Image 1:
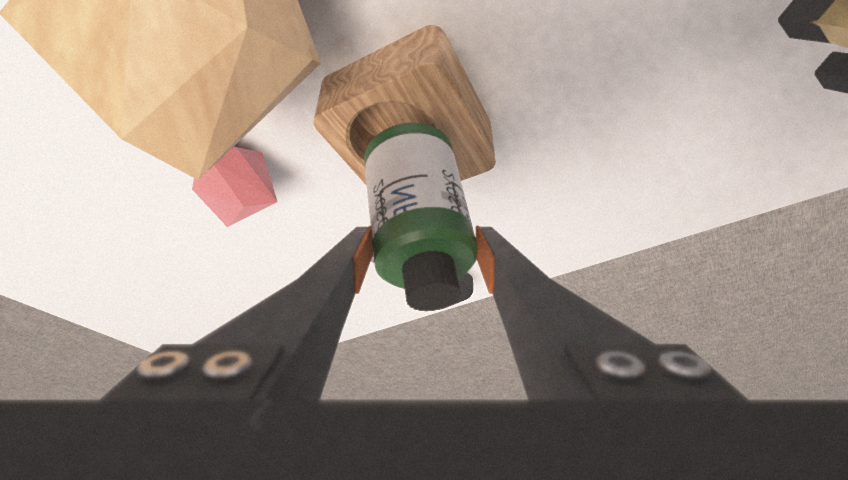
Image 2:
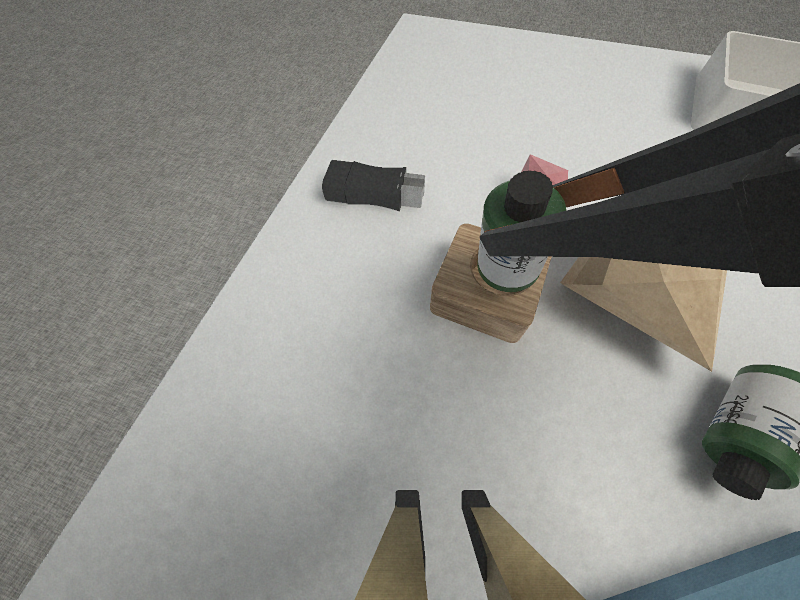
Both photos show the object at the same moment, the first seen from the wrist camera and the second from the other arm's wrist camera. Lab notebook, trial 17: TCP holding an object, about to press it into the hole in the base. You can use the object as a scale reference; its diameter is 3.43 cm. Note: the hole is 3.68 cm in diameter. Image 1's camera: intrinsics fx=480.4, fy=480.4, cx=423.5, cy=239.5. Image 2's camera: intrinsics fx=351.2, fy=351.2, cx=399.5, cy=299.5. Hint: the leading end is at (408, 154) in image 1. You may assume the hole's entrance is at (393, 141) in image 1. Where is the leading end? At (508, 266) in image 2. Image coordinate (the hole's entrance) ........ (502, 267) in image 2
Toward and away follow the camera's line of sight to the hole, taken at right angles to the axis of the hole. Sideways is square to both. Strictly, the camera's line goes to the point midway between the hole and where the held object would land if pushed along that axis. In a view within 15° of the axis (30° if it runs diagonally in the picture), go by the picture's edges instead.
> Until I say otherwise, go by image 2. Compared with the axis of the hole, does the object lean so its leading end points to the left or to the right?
right
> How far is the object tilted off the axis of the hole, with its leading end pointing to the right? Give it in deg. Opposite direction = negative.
4.2
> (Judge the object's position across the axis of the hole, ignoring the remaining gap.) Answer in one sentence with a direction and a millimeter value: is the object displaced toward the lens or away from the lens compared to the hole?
It is displaced 8.3 mm toward the lens.
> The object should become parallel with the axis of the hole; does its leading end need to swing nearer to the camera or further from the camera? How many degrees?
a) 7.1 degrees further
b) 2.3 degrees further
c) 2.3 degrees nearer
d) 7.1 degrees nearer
d
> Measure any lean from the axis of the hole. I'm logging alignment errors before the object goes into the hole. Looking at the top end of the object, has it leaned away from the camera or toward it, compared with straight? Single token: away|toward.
toward
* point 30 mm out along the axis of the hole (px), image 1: (390, 194)
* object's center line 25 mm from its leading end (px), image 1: (416, 202)
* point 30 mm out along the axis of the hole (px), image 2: (516, 236)
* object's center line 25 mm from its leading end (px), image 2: (515, 241)
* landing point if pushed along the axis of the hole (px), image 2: (502, 279)
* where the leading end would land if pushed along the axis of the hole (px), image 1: (408, 130)
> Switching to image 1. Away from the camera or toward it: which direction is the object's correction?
Away from the camera.
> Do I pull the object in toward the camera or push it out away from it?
Push it out away from the camera, 6.2 mm.
